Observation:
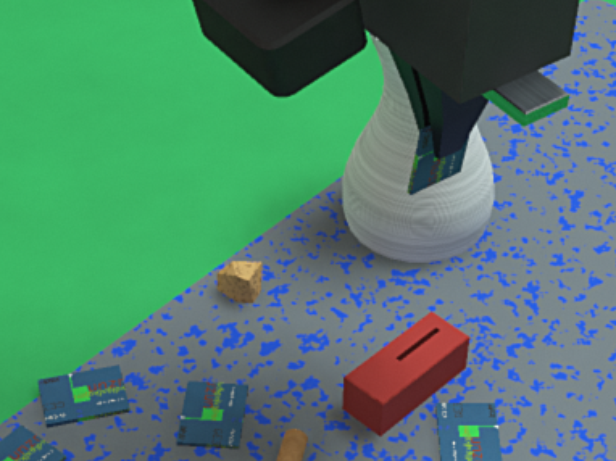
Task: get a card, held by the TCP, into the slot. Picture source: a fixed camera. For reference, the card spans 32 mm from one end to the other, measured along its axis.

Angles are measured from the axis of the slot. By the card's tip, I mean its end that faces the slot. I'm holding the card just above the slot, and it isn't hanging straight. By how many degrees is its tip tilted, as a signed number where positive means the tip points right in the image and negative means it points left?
-5°
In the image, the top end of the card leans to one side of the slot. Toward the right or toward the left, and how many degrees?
Toward the right, 5°
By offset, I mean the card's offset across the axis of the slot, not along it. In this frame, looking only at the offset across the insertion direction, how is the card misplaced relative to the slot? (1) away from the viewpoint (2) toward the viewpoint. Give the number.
1
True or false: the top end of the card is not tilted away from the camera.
True
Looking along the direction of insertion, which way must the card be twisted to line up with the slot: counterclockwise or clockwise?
counterclockwise
